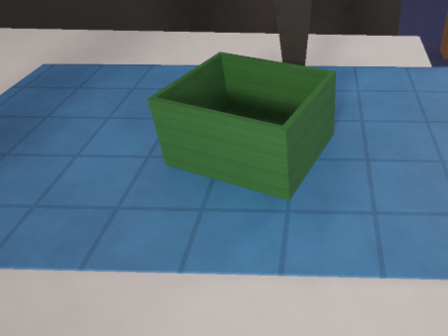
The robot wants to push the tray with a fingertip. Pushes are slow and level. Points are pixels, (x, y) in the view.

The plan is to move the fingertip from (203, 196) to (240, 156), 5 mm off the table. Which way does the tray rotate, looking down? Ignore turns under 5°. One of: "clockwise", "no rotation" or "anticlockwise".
no rotation
